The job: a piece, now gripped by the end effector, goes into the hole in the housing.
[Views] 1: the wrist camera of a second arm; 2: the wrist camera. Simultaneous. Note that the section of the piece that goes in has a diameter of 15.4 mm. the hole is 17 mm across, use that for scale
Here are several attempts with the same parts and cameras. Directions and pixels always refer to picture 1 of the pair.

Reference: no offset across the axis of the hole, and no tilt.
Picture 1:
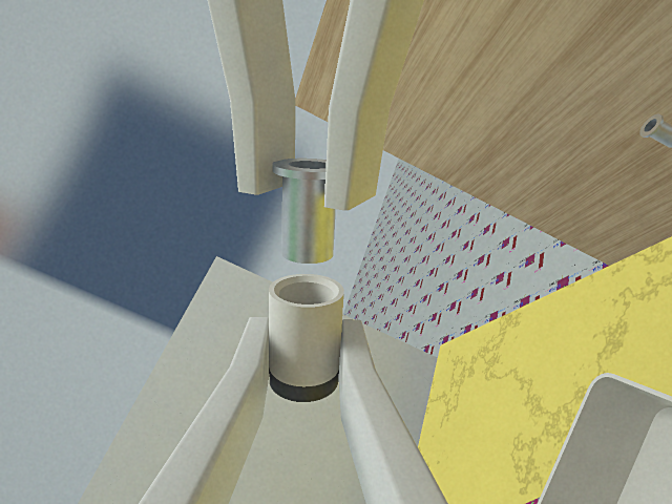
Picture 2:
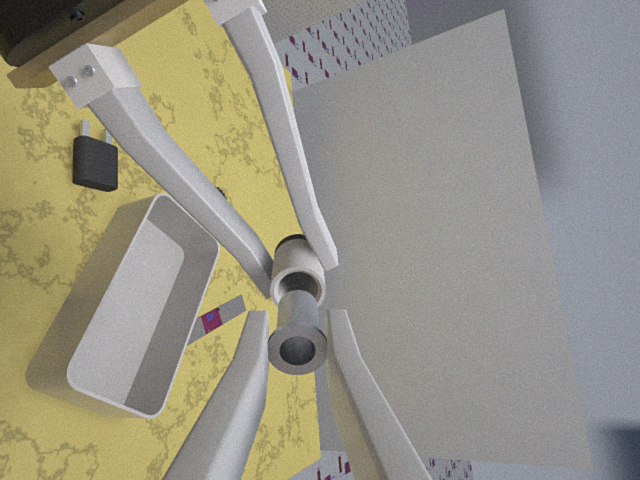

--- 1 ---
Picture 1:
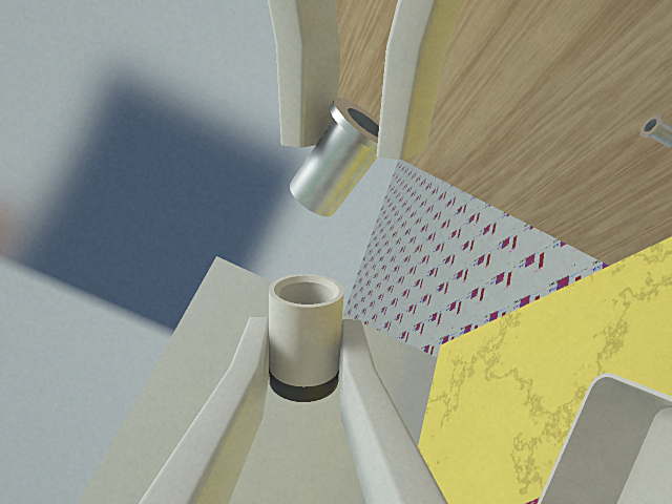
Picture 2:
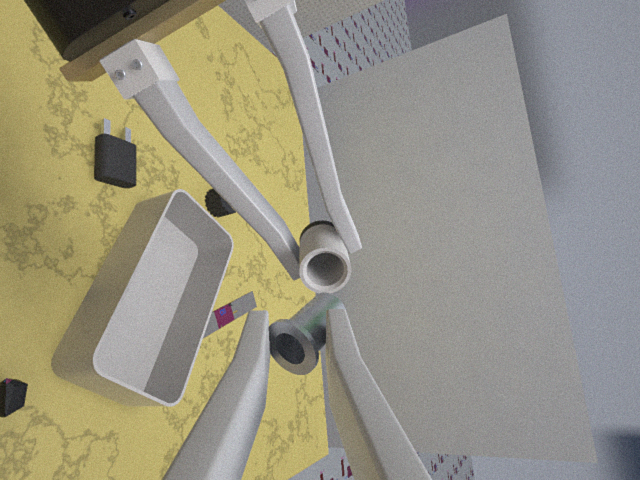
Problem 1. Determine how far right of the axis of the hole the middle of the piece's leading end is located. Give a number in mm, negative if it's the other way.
1.0

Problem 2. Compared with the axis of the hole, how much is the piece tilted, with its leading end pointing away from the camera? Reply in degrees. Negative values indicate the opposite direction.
16.2
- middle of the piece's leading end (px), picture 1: (312, 197)
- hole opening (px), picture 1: (306, 289)
